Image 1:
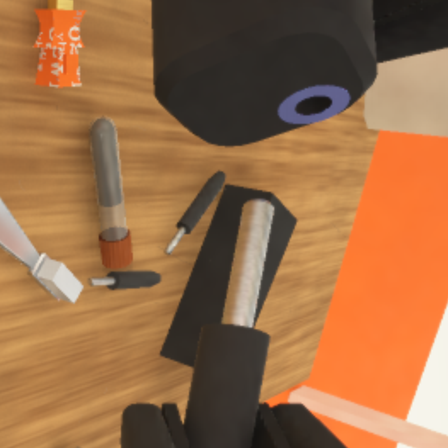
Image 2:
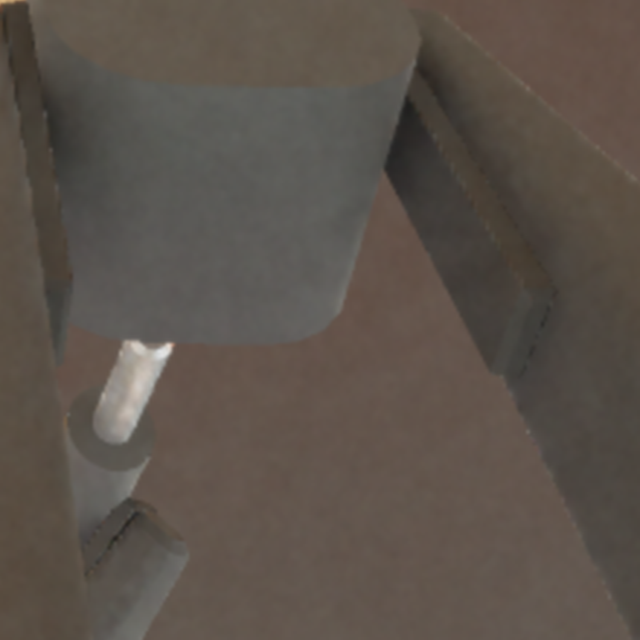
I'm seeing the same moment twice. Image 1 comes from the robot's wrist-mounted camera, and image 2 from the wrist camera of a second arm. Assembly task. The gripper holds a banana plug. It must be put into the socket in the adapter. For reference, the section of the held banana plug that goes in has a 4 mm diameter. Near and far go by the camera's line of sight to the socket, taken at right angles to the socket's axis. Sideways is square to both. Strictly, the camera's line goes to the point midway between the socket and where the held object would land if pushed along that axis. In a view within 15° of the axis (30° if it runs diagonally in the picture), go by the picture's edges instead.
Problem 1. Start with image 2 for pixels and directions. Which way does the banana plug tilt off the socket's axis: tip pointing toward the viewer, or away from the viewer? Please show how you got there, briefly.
Tip at [151, 335]
30 mm back along its center line: [88, 478]
If it were straight, that would be at [115, 535]
The difference has a component of 41.8 px away from the viewer
At about 8.28 px/mm, that's 41.8 / 8.28 = 5.0 mm
Its back end leans asin(5.0 / 30) = 10° that way, so its tip points toward the viewer
Answer: toward

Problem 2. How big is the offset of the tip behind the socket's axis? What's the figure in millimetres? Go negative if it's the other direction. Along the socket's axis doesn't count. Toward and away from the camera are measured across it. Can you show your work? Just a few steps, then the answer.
Image 2: tip at [151, 335], socket at [253, 275]
Image 1: tip at [259, 203], socket at [313, 105]
Let g be the gap along the axis, d the offset away from image 2's camera, and s the offset to the right in image 2
s ≈ -7.0 mm
In image 2 it looks 7.7 mm out along the axis: 0.73 g - 0.69 d - 0.03 s = 7.7
In image 1 it looks 10.7 mm out along the axis: 0.87 g + 0.29 d + 0.41 s = 10.7
Solving: g = 14.2 mm, d = 4.2 mm
Answer: 4.2

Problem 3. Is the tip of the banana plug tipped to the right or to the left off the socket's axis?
right

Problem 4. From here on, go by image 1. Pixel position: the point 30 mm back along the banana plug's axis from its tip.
[219, 421]

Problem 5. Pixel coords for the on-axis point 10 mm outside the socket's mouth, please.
[317, 173]

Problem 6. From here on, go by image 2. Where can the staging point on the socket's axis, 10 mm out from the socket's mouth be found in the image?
[233, 361]

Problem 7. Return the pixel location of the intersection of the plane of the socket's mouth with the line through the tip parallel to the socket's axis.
[173, 218]

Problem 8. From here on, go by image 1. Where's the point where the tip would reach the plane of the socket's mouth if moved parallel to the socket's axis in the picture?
[254, 105]
